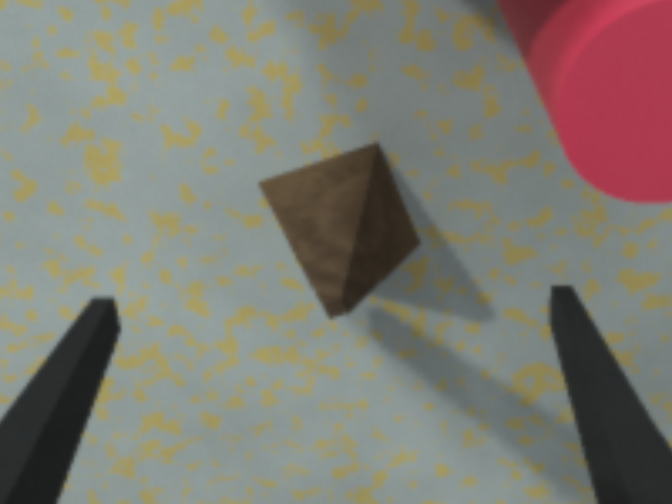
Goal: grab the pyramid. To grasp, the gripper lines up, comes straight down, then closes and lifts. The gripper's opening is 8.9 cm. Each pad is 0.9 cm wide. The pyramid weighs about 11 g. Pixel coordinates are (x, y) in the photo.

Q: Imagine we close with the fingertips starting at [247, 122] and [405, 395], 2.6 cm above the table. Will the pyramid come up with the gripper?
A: Yes
